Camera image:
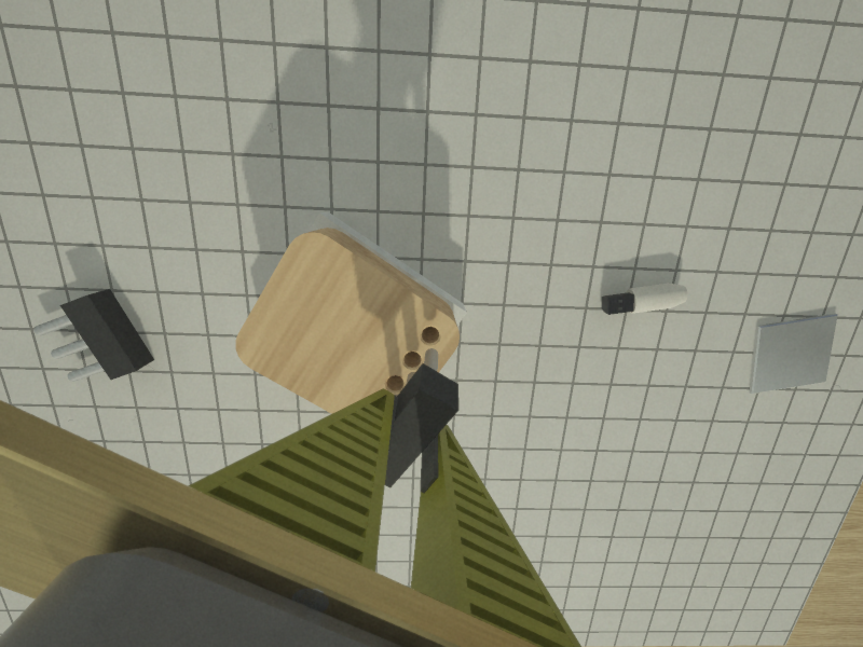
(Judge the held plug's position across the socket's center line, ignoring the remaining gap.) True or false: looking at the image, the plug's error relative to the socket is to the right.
True
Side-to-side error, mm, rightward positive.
0.6 mm
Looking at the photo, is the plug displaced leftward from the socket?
No
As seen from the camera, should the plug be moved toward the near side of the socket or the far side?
near
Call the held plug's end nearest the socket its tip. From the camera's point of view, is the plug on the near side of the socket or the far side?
The far side.
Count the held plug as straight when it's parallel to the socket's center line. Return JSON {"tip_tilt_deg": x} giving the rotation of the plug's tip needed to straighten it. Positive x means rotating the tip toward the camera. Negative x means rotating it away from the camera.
{"tip_tilt_deg": -8.1}
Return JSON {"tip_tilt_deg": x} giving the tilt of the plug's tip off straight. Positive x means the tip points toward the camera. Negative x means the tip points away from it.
{"tip_tilt_deg": 8.1}
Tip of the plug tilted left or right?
Right
